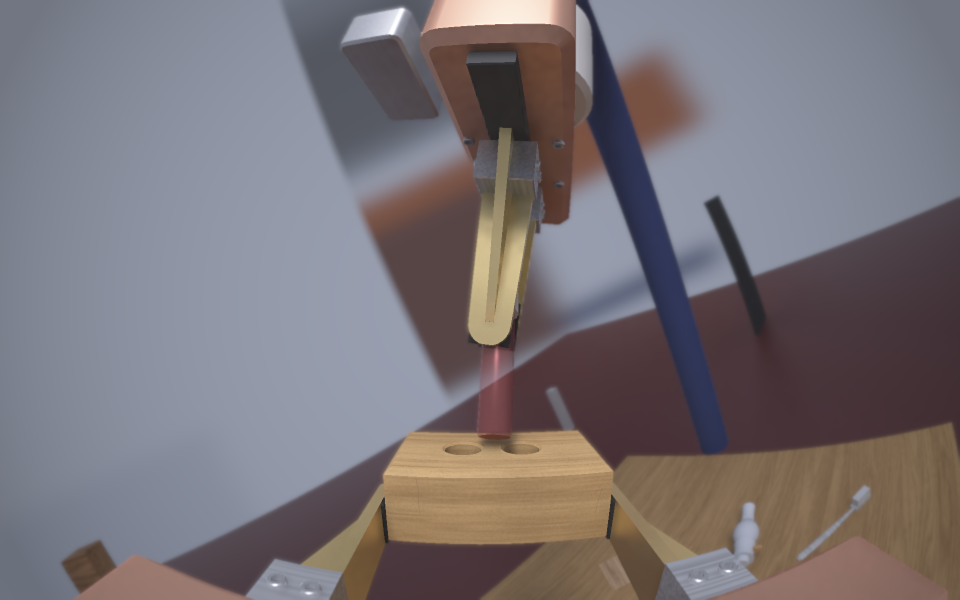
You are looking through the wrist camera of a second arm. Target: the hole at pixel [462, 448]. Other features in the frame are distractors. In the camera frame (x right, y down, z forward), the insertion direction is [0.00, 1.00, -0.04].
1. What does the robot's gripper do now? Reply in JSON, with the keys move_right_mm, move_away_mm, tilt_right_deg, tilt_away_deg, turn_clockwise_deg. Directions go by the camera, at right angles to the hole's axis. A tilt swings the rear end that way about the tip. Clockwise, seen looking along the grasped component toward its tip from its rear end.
{"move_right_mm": -10.7, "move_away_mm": 1.1, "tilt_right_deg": -3, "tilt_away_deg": -27, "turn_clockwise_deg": 0}
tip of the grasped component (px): (494, 437)
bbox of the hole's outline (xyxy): [444, 442, 480, 454]
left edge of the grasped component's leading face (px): (478, 436)
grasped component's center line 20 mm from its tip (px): (496, 382)
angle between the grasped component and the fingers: 20.5 degrees
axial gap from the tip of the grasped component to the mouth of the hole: 4.4 mm
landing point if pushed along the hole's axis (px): (494, 449)
